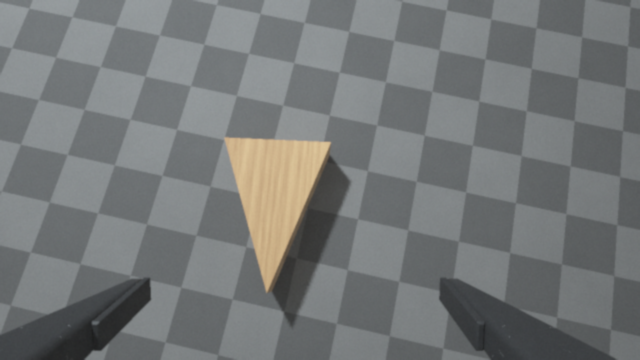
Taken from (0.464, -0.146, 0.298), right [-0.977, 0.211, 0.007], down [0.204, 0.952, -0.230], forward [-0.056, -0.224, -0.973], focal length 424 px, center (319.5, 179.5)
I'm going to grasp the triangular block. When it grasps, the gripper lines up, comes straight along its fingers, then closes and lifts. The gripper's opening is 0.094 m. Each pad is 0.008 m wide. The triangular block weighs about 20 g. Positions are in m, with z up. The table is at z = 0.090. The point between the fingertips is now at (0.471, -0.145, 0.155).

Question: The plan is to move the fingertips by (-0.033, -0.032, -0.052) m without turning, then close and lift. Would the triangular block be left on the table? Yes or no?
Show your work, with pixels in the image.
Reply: Open fingertips: (256, 200) and (457, 201)
Their height above the table: 0.013 m
Way in: a finger hits the triangular block at (250, 211).
Answer: Yes

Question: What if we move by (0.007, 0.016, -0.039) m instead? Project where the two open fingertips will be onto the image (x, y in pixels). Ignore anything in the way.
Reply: (175, 331) and (406, 331)

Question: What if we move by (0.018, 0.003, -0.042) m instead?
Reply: (147, 303) and (371, 303)

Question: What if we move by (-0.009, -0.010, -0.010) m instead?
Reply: (183, 252) and (446, 253)

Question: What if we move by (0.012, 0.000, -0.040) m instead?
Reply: (160, 292) and (385, 292)

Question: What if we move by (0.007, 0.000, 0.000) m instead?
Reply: (130, 292) and (419, 292)

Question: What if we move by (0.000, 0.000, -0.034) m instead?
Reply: (182, 286) and (415, 287)
